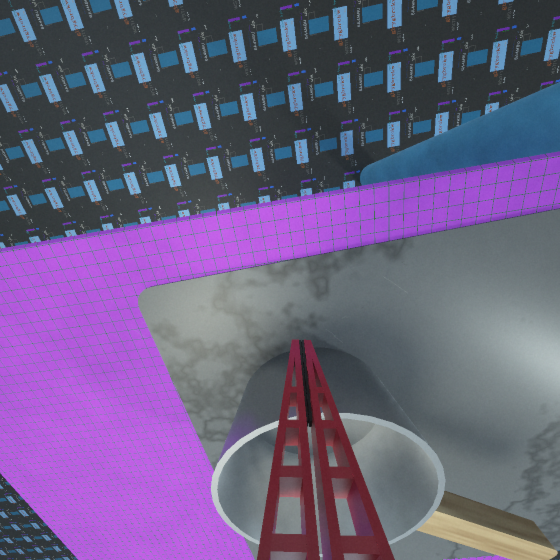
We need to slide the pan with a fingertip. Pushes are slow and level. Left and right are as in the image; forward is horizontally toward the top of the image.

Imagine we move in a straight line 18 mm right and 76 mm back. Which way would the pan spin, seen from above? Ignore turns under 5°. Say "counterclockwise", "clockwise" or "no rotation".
no rotation
